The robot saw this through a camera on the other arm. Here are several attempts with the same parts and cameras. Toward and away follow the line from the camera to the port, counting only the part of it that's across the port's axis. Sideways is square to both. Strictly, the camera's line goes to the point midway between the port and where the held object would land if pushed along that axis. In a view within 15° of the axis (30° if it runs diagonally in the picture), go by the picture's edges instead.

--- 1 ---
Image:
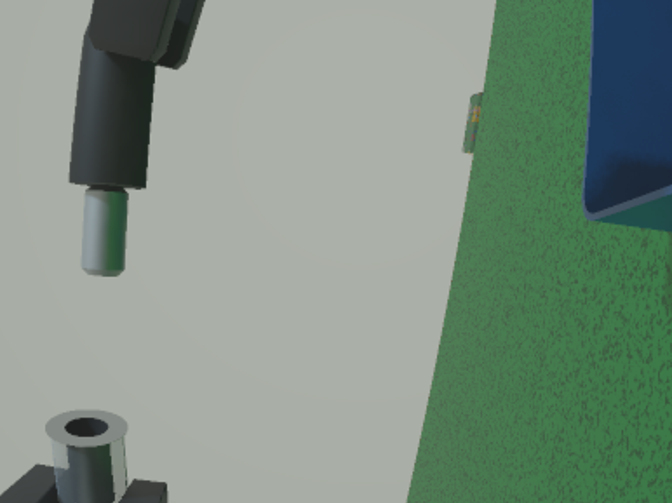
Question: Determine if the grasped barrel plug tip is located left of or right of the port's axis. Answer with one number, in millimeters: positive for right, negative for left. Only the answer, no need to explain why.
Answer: 3.1
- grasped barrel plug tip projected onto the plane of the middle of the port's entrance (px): (109, 425)
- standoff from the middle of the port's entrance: 20.4 mm

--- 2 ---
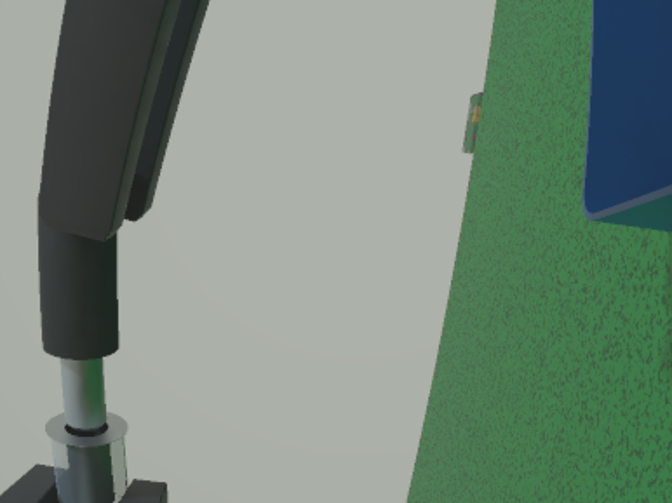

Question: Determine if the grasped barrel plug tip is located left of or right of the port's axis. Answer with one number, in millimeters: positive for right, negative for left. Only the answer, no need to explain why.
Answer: 0.0
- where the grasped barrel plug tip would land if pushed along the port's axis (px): (86, 427)
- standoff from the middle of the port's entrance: 0.4 mm

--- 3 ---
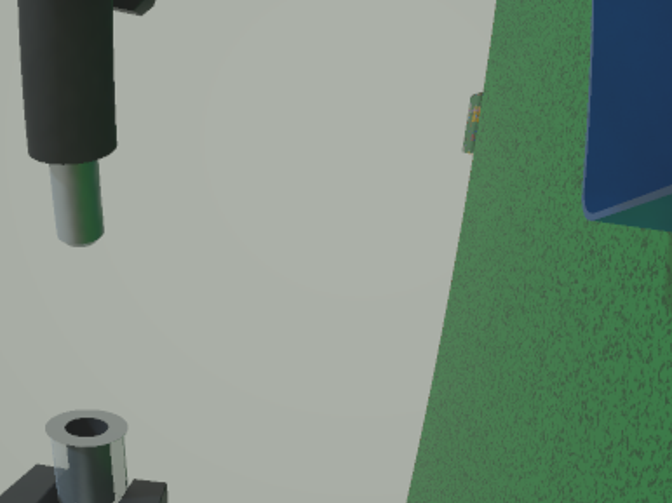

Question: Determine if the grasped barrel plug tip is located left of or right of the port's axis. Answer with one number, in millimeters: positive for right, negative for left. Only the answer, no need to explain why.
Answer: 0.5
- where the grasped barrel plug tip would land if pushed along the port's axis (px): (91, 445)
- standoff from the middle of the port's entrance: 26.0 mm

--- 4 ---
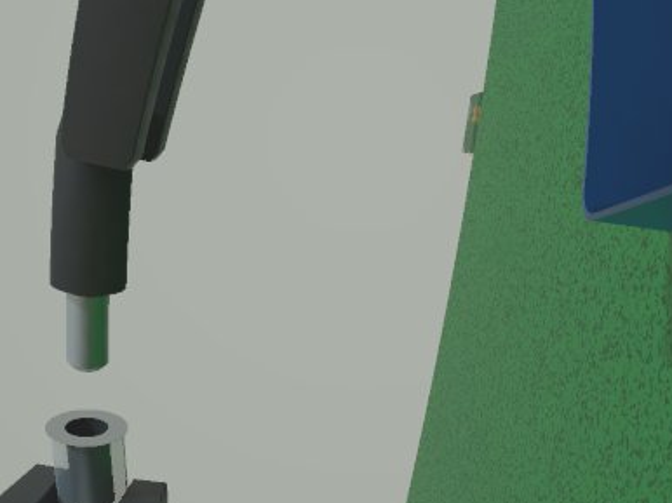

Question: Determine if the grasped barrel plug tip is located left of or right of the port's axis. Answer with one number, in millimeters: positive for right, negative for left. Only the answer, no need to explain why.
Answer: 0.7
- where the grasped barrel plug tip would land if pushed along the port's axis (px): (91, 421)
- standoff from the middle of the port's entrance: 7.9 mm

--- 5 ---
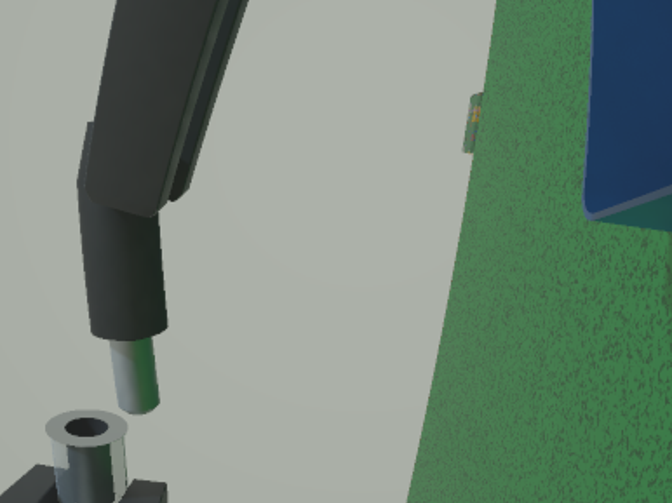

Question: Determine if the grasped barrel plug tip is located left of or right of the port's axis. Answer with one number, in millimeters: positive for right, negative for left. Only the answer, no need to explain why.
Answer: 7.1
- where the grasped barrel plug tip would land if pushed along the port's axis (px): (141, 429)
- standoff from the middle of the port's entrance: 2.9 mm

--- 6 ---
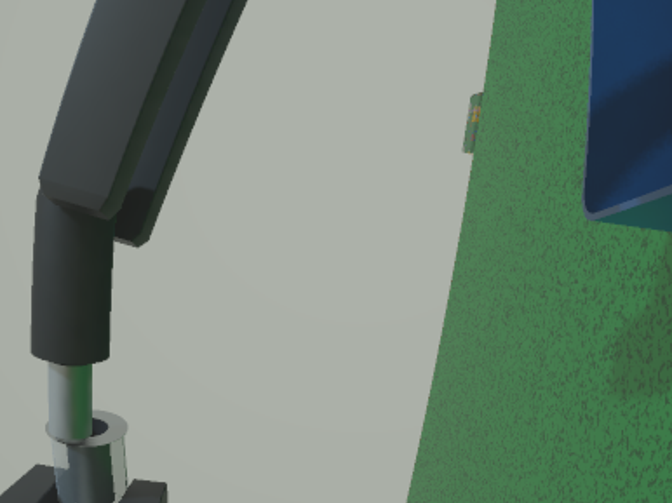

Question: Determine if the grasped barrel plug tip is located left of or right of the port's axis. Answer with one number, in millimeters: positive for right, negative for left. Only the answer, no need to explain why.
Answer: -2.2
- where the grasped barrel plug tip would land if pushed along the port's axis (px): (71, 440)
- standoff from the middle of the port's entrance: 0.4 mm

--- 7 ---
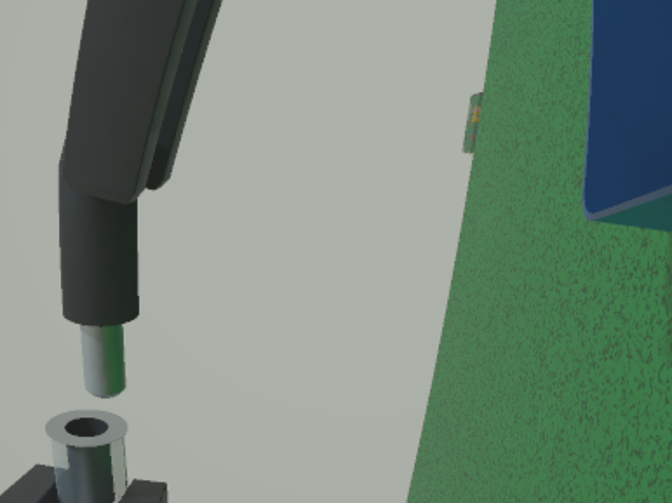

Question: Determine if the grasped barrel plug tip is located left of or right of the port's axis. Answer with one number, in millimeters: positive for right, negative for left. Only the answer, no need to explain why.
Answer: 2.9
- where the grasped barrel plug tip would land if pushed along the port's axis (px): (107, 421)
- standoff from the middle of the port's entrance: 4.3 mm

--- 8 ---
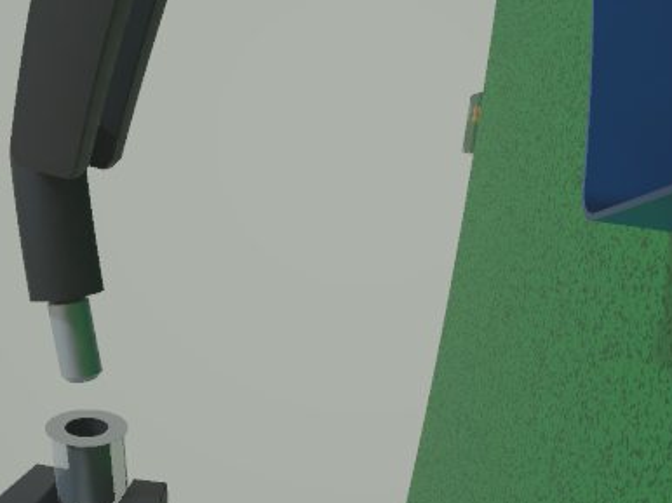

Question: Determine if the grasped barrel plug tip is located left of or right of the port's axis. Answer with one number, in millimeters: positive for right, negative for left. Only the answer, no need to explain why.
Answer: 0.1
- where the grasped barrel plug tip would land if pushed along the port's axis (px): (86, 423)
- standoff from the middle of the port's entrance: 6.4 mm
